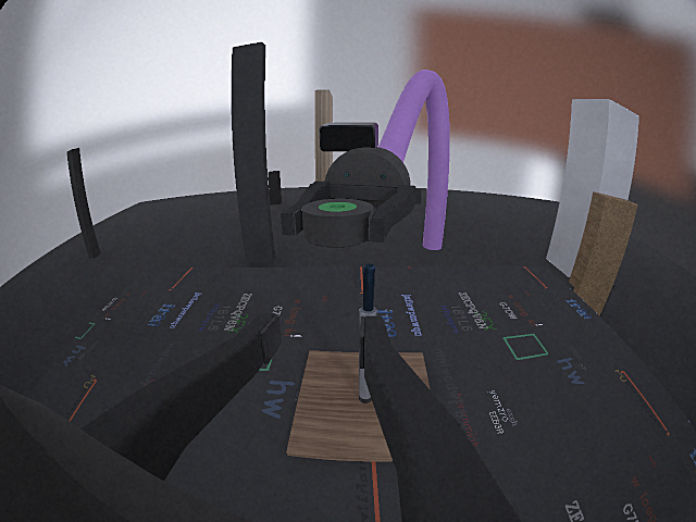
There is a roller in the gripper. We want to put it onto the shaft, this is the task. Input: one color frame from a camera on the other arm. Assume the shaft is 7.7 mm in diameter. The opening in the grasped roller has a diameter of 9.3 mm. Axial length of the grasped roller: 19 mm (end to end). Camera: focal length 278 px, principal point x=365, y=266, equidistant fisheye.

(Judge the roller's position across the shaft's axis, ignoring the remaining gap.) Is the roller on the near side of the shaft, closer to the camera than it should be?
No
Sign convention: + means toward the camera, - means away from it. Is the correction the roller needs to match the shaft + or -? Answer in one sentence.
The correction is +.
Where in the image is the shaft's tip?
x=369, y=265
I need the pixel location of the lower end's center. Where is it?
x=338, y=234
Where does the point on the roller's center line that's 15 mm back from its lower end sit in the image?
x=337, y=212
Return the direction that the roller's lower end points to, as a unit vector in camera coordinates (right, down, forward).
[-0.02, 0.89, 0.45]
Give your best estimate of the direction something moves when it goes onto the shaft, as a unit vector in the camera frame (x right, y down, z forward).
[-0.02, 0.89, 0.45]
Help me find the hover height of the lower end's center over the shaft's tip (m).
0.021 m
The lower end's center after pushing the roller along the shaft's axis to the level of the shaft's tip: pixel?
x=338, y=263
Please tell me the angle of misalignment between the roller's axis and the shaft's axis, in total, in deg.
0°
